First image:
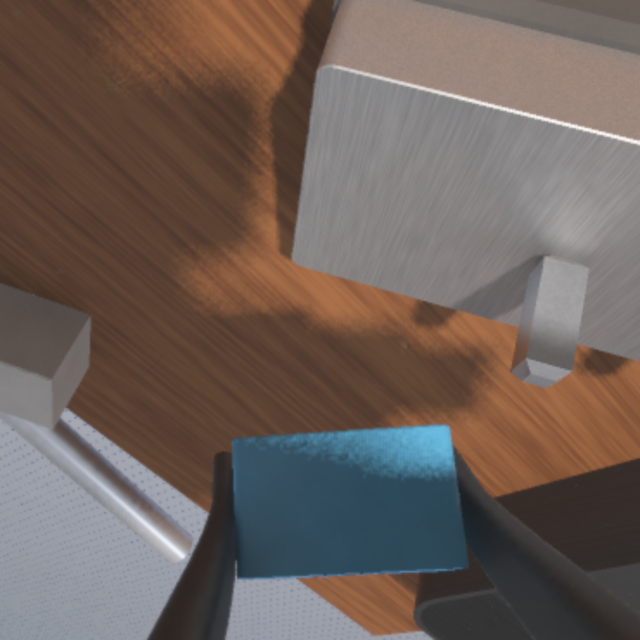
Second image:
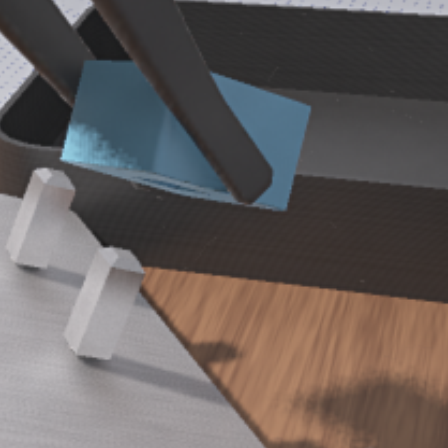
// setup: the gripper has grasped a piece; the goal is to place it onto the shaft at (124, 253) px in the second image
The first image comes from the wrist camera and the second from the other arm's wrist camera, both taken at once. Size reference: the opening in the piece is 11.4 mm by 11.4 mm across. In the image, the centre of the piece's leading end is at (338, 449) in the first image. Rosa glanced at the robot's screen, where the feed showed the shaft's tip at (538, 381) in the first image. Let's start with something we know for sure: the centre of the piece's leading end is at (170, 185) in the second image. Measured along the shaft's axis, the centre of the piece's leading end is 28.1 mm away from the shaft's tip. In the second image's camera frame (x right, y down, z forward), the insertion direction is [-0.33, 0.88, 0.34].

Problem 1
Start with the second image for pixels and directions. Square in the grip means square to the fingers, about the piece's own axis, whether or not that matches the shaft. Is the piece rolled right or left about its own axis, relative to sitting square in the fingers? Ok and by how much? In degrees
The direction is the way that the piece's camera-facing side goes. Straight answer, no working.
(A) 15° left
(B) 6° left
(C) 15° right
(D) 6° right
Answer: D
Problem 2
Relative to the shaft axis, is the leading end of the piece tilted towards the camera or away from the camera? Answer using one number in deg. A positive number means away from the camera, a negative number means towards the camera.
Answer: -18
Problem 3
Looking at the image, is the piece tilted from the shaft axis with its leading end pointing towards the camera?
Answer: Yes
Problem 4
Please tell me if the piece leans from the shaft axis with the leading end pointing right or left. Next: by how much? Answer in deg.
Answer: Right, 9°
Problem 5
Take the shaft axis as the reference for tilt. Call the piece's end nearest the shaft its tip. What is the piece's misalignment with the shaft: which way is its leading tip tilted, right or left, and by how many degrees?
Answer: Right, 9 degrees
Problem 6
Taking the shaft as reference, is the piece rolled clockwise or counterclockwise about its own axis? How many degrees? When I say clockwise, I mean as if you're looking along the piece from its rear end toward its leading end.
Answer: Counterclockwise, 6°
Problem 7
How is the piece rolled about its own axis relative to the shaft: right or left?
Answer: Right
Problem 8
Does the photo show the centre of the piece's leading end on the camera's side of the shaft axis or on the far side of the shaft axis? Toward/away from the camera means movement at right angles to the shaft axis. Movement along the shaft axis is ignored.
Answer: Camera's side
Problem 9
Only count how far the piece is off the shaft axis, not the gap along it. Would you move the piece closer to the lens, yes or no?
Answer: No
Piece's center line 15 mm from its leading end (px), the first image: (346, 543)
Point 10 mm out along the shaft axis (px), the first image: (530, 429)
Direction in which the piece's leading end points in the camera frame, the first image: [-0.04, -0.94, 0.33]
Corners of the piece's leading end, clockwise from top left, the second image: (57, 160), (152, 173), (289, 212), (185, 195)
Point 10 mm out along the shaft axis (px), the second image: (140, 213)
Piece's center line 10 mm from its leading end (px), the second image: (183, 133)
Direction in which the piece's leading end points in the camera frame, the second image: [-0.23, 0.97, 0.03]
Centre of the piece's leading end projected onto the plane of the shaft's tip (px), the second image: (116, 315)
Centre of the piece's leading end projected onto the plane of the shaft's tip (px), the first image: (379, 298)
